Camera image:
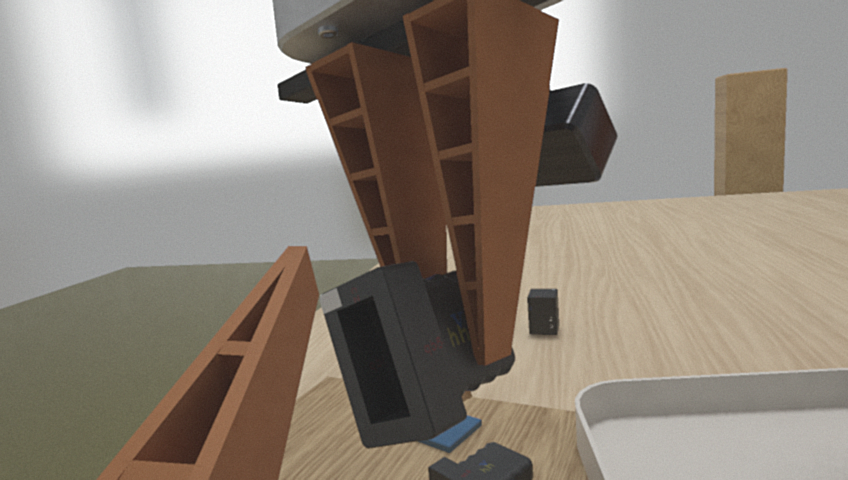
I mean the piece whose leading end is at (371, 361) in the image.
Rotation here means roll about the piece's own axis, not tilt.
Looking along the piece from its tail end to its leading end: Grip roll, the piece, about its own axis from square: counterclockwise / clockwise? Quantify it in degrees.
clockwise, 15.3°

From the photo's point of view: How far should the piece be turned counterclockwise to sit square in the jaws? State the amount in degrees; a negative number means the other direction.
-15.3

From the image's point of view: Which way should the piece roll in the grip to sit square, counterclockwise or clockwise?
clockwise
